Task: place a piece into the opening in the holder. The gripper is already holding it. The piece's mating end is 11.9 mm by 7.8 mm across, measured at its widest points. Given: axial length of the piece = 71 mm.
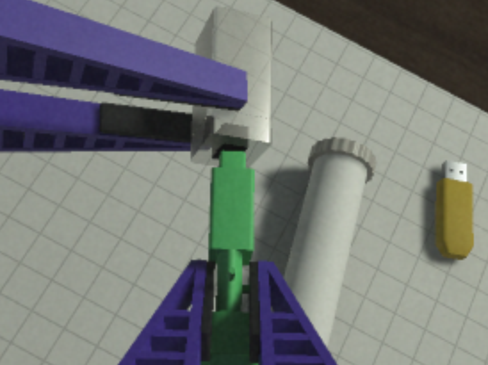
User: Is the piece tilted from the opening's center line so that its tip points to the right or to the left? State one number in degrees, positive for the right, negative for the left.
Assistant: 0.0

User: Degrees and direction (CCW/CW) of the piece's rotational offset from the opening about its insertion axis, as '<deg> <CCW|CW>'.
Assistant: 16.2 CCW

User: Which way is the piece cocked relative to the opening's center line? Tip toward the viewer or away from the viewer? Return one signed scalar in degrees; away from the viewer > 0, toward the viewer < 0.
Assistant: 0.0

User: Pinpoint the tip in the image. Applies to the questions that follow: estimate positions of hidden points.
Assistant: [232, 158]

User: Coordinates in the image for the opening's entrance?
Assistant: [229, 153]

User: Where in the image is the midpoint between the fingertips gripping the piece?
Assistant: [231, 274]

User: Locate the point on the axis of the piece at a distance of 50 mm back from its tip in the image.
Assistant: [228, 323]

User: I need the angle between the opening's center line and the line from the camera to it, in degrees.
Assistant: 66.4 deg

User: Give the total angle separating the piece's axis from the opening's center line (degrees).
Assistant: 0.0 deg
